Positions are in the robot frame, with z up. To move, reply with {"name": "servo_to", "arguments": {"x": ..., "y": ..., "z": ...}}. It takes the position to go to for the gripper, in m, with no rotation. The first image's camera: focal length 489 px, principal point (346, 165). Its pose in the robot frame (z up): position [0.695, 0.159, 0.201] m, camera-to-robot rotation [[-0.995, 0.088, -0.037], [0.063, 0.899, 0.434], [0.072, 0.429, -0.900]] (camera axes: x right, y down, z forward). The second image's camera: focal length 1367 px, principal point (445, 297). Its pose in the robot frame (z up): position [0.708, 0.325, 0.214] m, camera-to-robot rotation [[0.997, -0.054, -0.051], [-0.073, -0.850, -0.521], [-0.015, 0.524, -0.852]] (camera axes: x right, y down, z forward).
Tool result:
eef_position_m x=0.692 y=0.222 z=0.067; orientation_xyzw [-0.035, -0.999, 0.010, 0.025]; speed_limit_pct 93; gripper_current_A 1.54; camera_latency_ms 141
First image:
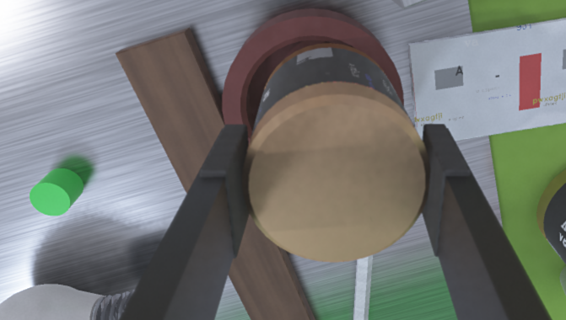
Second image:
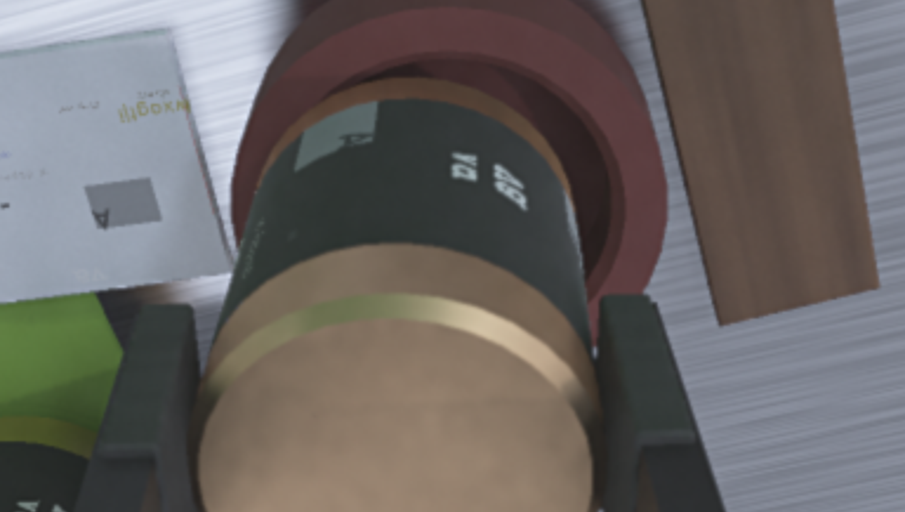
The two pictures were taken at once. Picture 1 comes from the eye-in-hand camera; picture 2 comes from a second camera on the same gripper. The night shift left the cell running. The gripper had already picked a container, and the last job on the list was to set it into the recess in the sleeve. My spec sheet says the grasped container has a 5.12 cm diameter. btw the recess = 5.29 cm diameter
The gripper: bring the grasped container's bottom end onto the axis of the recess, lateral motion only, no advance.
{"name": "servo_to", "arguments": {"x": 0.698, "y": 0.222, "z": 0.067}}
